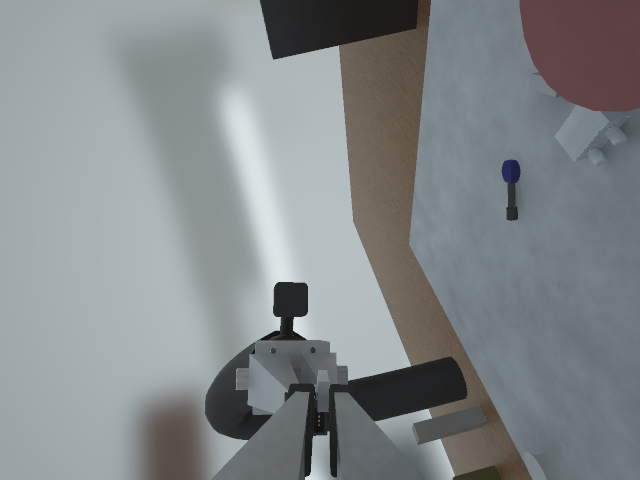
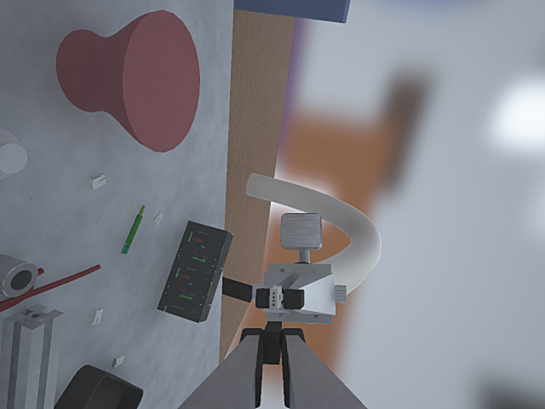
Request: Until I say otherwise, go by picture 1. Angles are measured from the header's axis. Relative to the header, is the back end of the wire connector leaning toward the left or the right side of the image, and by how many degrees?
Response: Toward the left side, 4 degrees
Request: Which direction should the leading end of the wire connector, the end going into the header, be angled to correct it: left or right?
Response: left
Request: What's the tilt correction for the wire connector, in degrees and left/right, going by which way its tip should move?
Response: 4° left
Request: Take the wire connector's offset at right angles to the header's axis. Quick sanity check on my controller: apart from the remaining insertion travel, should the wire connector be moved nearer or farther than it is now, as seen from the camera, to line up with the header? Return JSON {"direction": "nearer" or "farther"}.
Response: {"direction": "farther"}
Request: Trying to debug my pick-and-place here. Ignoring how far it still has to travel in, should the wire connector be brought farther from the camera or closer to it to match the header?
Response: Farther
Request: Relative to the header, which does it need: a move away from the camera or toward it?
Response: away
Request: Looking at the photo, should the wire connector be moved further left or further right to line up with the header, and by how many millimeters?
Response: Further left, 5.8 mm
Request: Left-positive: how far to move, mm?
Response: 5.8 mm
